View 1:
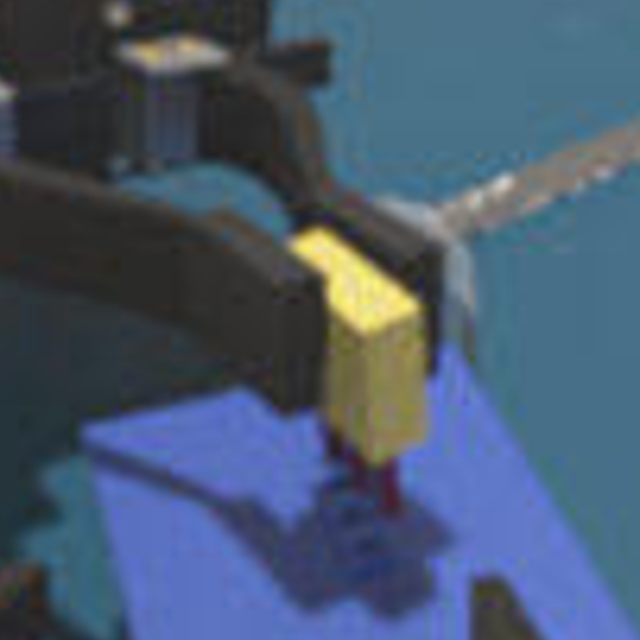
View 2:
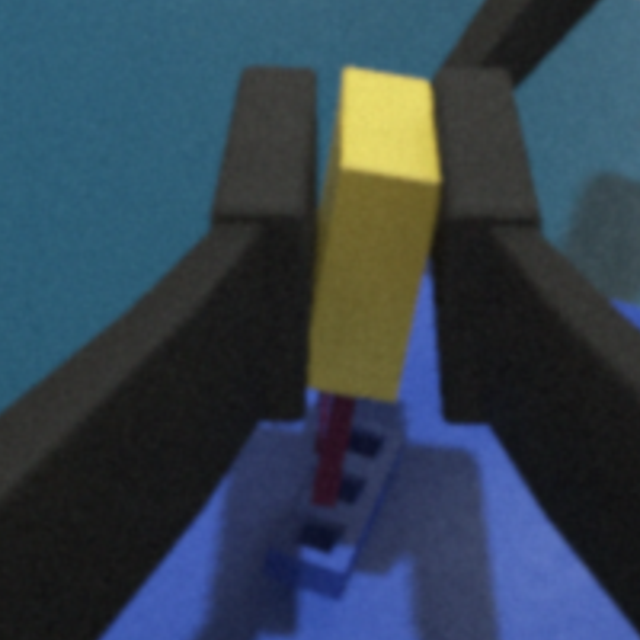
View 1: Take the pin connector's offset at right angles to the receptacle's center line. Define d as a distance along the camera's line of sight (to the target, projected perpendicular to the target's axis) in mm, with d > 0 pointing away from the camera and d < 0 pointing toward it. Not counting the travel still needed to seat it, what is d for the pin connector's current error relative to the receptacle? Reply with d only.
1
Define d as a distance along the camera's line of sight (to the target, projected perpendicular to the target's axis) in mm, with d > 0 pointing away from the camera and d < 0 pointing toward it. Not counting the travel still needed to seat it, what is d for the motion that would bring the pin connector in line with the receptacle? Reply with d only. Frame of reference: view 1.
-1
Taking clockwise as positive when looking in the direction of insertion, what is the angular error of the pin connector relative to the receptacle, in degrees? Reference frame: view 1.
-16.1°
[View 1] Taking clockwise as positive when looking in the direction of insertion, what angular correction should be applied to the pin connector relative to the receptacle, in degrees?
16.1°
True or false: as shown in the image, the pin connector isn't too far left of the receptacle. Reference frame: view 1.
True
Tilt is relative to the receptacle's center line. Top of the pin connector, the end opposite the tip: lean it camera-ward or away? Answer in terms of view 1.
Away
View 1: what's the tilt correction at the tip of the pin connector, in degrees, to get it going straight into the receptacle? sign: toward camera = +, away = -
+2.4°
